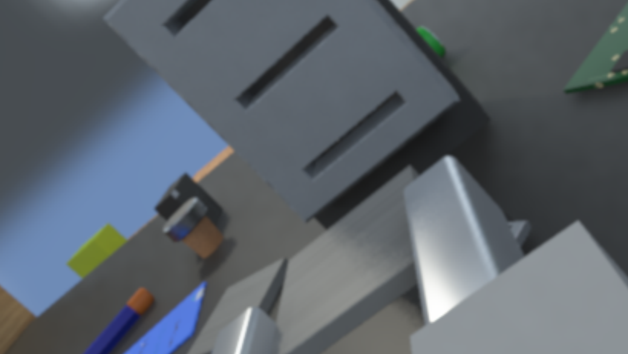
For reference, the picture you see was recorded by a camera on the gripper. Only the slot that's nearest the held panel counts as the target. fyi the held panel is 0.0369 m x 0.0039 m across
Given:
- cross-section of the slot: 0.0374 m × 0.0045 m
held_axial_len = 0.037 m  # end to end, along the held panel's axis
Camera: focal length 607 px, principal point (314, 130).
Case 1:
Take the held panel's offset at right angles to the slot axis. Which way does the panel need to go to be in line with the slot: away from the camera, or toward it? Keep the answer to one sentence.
It needs to go toward the camera.

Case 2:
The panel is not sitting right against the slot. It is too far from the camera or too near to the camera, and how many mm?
Too far from the camera, by 3 mm.

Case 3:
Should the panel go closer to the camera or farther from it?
Closer
